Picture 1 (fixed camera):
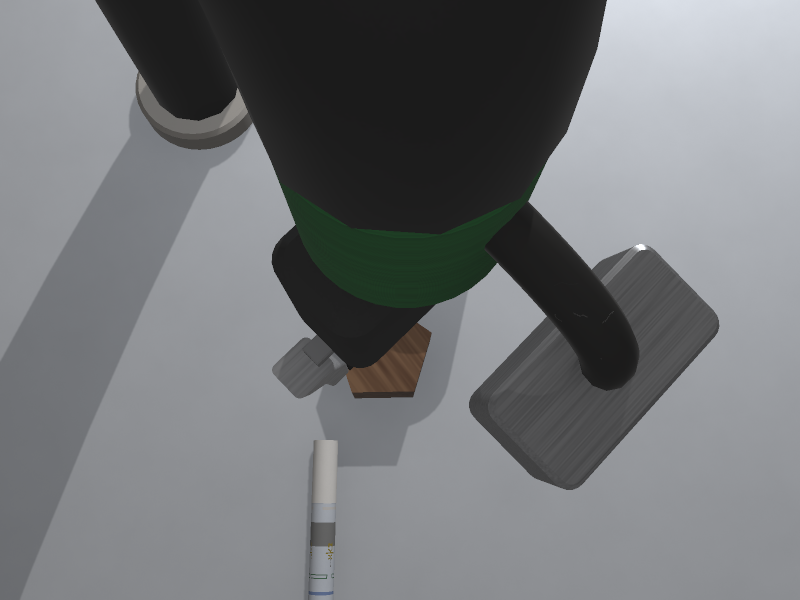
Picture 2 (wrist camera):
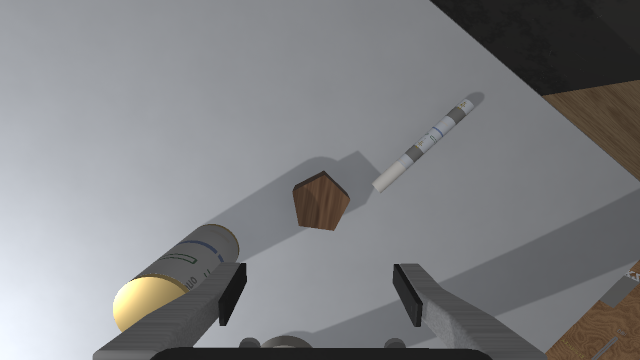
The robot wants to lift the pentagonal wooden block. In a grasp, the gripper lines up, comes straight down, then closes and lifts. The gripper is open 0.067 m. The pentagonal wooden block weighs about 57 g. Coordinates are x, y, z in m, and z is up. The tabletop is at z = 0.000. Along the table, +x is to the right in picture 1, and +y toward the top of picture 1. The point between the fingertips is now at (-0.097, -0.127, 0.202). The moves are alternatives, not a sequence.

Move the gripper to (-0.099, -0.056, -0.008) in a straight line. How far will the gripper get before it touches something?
About 0.178 m

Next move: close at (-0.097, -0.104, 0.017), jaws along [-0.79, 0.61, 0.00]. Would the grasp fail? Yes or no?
No

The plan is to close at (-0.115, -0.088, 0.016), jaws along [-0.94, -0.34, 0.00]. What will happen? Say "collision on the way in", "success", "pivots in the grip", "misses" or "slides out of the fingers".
slides out of the fingers

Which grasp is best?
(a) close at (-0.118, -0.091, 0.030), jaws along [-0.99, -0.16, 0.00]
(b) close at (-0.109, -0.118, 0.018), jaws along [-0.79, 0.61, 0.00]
(b)

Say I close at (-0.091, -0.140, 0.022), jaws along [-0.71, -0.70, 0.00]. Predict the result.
It slips out as the fingers close.

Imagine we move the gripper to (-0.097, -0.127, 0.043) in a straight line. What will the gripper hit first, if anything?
Nothing

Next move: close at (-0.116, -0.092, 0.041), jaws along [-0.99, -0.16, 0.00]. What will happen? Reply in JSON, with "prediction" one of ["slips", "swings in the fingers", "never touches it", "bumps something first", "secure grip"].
{"prediction": "never touches it"}

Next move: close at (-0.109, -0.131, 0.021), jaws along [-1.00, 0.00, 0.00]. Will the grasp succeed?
Yes.

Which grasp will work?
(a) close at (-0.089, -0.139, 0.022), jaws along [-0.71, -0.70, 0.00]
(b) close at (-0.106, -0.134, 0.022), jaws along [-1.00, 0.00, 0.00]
(b)

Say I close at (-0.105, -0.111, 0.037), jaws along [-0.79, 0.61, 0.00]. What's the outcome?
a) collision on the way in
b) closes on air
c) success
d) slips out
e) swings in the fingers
b

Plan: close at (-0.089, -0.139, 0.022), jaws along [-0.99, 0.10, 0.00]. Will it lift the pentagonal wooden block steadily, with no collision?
No.

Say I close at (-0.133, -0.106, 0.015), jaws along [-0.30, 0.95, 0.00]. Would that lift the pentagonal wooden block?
No.
